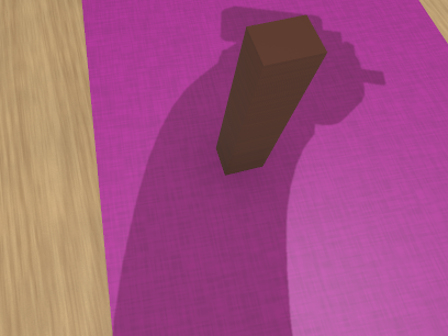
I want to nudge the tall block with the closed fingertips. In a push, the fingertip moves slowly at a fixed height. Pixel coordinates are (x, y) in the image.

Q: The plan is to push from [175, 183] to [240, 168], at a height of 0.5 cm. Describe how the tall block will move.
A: It slides, and turns counterclockwise by about 40° (seen from above).
